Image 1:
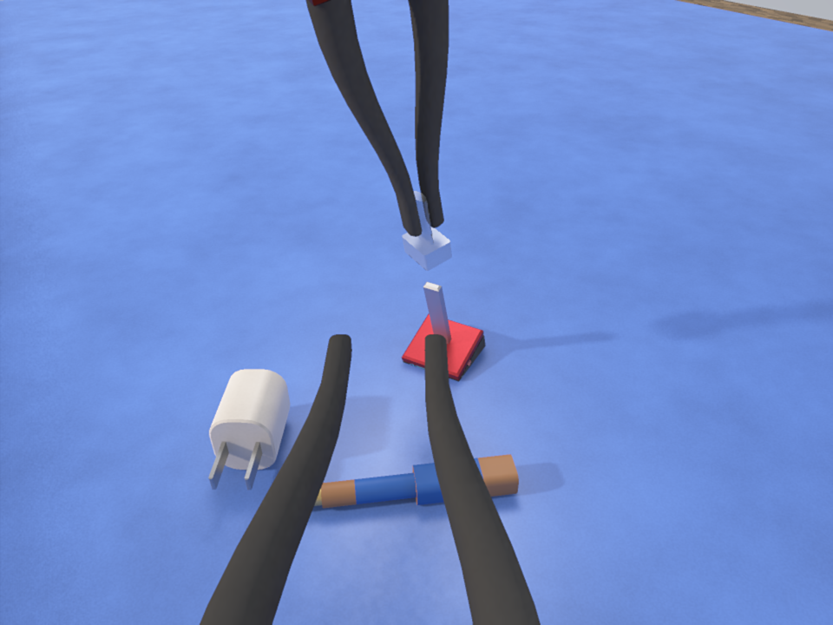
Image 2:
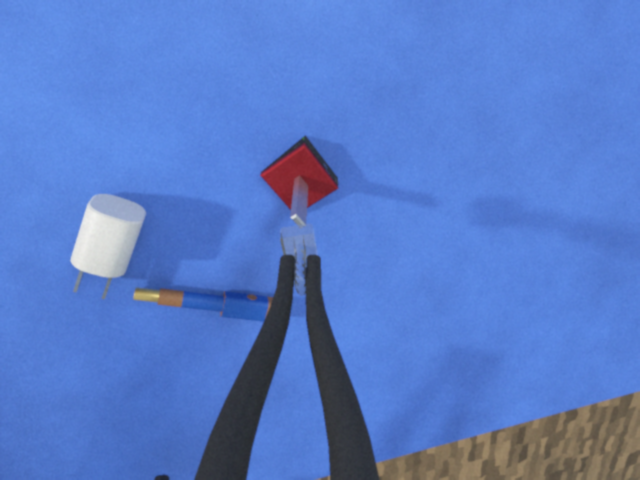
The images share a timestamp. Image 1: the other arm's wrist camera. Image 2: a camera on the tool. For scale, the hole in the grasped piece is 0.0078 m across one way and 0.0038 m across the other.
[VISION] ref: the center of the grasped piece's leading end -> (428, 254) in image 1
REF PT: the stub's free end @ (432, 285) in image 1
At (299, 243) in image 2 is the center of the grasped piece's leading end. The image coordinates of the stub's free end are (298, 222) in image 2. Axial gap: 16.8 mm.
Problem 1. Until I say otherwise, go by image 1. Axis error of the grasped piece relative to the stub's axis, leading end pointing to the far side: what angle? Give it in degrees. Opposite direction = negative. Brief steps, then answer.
If it were straight, the grasped piece would be seen about 45° from end-on
It's seen about 50° from end-on
Its rear end leans 50 - 45 = 5° to the far side, so its leading end points to the near side
Answer: -5
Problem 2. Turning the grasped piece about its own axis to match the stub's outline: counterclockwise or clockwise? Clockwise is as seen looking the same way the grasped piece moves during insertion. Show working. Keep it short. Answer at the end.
Across its leading end, its midline runs from (415, 261) to (441, 247)
Matched to the stub, that would run from (421, 264) to (435, 244)
So it's rolled about 28° clockwise
Answer: counterclockwise
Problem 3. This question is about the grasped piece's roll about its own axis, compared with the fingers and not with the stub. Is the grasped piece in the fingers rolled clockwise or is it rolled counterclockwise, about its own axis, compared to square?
counterclockwise
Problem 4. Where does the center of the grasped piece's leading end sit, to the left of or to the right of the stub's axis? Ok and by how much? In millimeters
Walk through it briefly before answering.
Leading end at (428, 254), stub at (432, 285)
Gap along the axis ≈ 16.8 mm
Pushed straight on, it lands at (434, 282)
Its miss has a component of 2.4 px right
Scale that way ≈ 2.38 px/mm
Offset = 2.4 / 2.38 = 1.0 mm
Answer: right, 1.0 mm
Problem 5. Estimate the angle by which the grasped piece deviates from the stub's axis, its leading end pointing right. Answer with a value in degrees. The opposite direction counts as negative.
-1
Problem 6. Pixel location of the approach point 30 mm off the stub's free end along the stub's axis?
(421, 233)
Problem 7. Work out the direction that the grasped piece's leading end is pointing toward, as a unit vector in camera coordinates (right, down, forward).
[0.14, 0.69, 0.71]
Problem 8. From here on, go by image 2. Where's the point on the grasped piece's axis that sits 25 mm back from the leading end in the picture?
(300, 280)
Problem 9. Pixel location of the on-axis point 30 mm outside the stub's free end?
(294, 265)
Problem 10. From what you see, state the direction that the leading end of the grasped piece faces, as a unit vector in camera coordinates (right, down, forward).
[-0.05, -0.51, 0.86]
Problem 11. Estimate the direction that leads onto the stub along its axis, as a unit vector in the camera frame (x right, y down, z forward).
[0.00, -0.57, 0.82]
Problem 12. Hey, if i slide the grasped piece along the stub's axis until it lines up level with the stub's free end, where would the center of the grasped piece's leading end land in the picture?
(301, 220)
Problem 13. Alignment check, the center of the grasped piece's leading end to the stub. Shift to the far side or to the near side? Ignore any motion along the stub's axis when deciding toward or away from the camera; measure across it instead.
far side
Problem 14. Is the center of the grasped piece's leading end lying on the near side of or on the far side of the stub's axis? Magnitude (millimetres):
near side, 1.1 mm
